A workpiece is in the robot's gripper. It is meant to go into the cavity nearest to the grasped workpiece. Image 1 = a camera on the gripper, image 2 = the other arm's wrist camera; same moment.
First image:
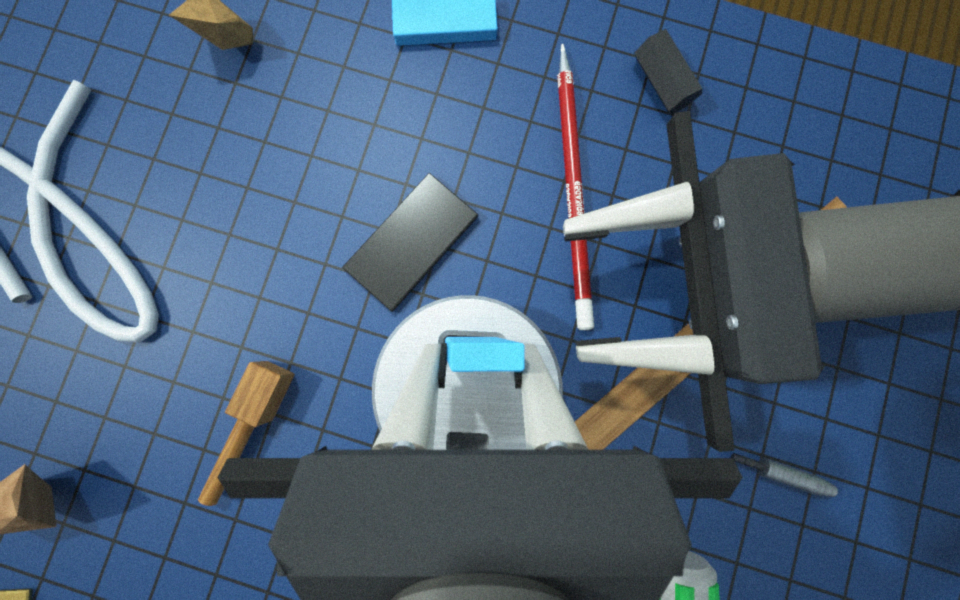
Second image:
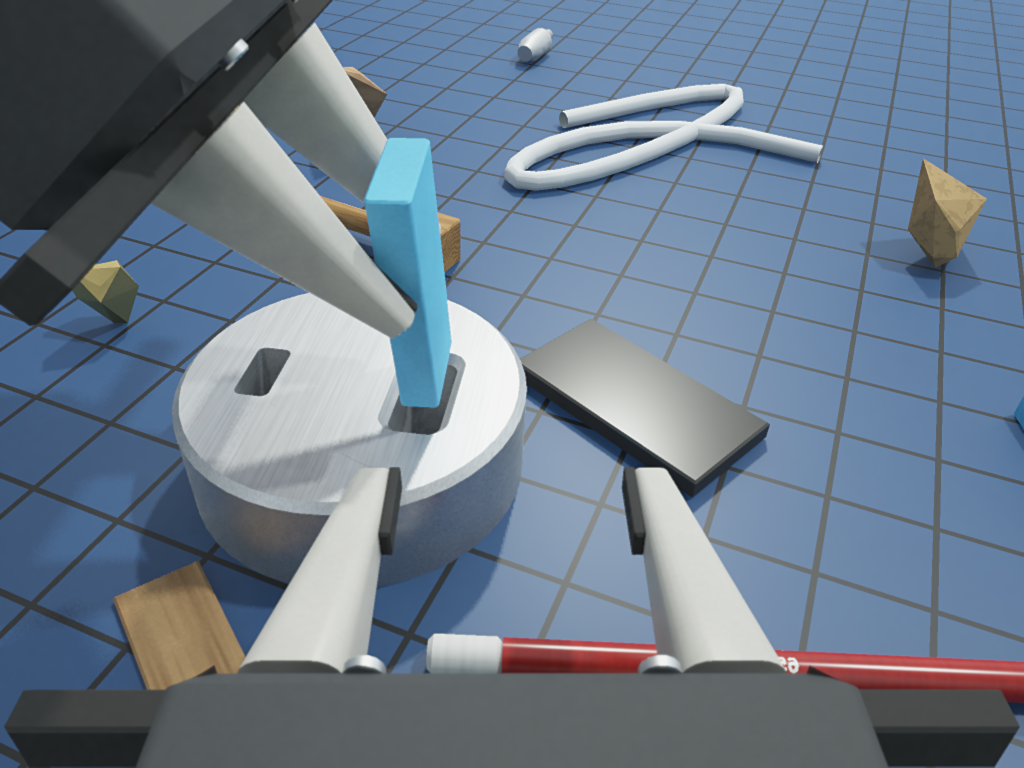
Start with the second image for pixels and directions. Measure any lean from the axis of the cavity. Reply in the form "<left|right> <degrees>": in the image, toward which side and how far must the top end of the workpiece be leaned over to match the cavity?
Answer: right 4

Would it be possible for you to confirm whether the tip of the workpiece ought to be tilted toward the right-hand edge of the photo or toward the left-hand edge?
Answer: It ought to be tilted toward the left-hand edge.

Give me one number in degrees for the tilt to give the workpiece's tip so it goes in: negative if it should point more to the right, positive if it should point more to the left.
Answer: +4°

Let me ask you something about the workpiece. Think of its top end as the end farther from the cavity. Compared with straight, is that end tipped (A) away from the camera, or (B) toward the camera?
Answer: B

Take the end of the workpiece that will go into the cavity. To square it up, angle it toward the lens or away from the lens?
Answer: Toward the lens

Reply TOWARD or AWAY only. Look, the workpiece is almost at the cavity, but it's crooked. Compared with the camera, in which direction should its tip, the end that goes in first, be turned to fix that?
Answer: TOWARD

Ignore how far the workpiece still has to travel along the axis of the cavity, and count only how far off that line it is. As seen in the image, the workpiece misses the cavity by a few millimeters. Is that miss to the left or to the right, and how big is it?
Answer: To the right, 1 mm

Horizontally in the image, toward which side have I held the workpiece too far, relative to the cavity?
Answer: The right.

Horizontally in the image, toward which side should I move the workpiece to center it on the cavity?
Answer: The left.

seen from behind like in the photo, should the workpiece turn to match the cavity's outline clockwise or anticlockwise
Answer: clockwise

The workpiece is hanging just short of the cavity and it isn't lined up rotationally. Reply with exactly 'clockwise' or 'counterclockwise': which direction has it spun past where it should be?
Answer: counterclockwise

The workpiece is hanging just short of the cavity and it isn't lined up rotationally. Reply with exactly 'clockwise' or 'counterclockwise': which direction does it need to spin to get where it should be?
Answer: clockwise
